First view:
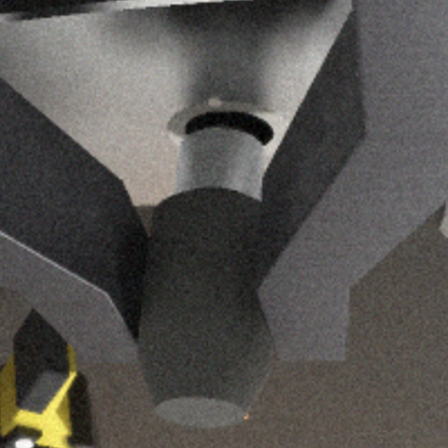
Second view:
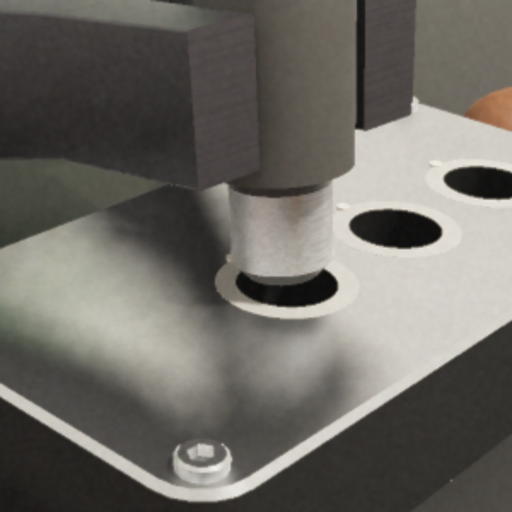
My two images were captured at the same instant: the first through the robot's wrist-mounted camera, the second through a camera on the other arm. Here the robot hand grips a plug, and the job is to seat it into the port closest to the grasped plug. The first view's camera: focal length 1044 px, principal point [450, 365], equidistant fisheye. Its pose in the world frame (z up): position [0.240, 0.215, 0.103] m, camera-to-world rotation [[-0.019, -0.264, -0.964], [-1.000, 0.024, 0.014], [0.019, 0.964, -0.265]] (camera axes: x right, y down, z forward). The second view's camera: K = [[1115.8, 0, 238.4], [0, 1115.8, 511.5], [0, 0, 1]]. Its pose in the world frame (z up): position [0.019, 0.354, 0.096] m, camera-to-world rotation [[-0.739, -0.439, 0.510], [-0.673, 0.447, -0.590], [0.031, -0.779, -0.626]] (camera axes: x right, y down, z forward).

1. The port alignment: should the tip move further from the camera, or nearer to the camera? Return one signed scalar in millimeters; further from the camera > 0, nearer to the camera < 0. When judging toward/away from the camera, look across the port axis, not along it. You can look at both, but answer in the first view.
0.1
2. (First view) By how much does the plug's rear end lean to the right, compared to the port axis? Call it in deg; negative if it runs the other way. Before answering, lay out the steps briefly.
Tip at [223, 142]
30 mm back along its center line: [207, 323]
If it were straight, that would be at [211, 332]
The difference has a component of 4.9 px to the left
At about 7.14 px/mm, that's 4.9 / 7.14 = 0.7 mm
Its rear end leans asin(0.7 / 30) = 1° that way, so its tip points to the right
So: -1
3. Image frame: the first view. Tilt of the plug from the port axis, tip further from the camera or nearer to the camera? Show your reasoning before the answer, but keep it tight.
Tip at [223, 142]
30 mm back along its center line: [207, 323]
If it were straight, that would be at [211, 332]
The difference has a component of 7.2 px nearer to the camera
At about 2.13 px/mm, that's 7.2 / 2.13 = 3.4 mm
Its rear end leans asin(3.4 / 30) = 7° that way, so its tip points further from the camera
So: Further
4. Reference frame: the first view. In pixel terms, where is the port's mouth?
[229, 132]
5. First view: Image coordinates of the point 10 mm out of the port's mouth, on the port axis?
[225, 191]
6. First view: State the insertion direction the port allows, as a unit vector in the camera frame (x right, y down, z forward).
[-0.02, -0.96, 0.26]
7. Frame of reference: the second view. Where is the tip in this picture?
[282, 271]
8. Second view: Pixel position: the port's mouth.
[287, 283]
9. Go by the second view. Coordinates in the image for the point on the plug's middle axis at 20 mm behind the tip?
[278, 114]
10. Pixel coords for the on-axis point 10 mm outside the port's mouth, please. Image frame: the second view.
[291, 211]
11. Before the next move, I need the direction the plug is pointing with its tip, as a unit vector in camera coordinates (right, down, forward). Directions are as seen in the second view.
[0.05, 0.83, 0.56]
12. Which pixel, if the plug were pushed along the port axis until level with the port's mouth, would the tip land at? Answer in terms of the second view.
[282, 284]
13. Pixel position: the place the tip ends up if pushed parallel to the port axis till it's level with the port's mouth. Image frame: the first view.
[224, 131]
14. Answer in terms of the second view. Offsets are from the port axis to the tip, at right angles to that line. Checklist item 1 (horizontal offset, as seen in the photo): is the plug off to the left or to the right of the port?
Left
